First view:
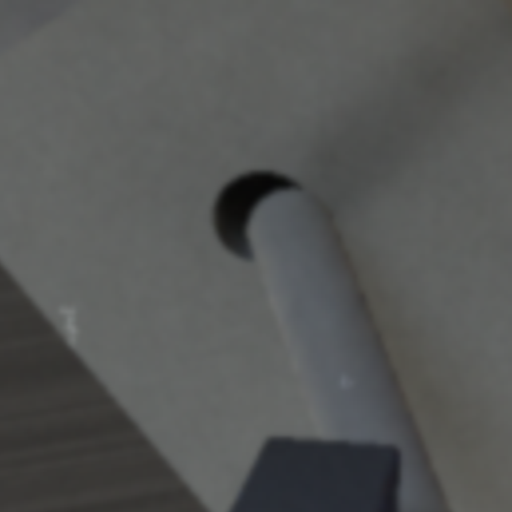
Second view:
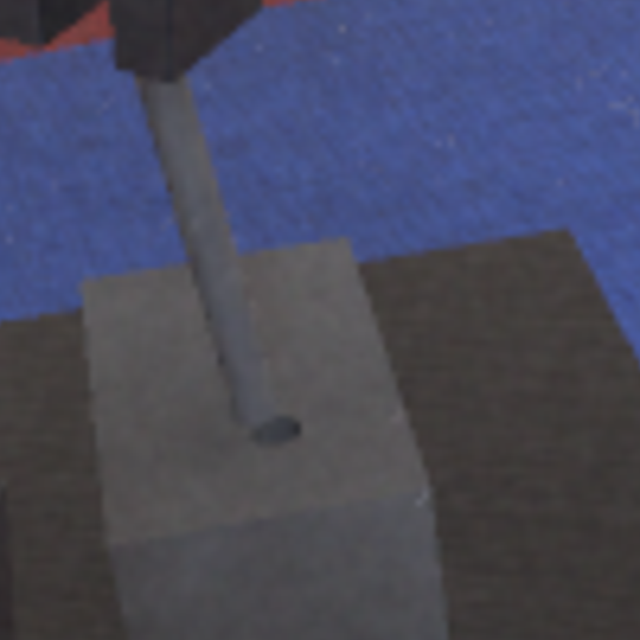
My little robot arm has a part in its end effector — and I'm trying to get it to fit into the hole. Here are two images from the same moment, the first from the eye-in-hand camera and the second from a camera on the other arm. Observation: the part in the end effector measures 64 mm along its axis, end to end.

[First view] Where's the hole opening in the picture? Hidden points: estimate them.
(262, 217)

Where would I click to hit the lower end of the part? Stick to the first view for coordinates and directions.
(291, 228)

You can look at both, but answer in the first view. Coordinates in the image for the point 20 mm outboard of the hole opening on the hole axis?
(263, 348)

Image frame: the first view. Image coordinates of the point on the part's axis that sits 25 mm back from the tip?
(360, 413)

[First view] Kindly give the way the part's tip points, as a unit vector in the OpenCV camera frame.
[-0.26, -0.55, 0.80]

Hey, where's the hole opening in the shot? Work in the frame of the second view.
(274, 430)

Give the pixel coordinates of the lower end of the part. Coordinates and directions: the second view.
(258, 414)

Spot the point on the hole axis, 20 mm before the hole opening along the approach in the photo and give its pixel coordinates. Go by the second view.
(249, 283)

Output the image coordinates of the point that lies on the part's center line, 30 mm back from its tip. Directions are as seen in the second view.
(190, 181)

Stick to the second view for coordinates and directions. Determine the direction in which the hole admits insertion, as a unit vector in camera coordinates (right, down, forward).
[0.08, 0.79, 0.61]

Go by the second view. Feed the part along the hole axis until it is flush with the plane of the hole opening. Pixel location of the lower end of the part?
(261, 428)

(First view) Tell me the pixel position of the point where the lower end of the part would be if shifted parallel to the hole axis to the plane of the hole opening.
(291, 217)

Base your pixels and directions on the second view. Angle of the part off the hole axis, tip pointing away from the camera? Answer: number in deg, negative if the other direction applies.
-7.2

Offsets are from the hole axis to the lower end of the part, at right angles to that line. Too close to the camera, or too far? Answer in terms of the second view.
Too far.

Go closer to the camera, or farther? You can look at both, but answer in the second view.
Closer.

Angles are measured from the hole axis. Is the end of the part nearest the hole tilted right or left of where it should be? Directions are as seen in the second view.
right

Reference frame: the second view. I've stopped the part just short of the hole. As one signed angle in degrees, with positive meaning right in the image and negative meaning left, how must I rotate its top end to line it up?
6.0°

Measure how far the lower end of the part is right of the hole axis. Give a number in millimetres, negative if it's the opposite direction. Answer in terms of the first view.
1.9

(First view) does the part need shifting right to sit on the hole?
no
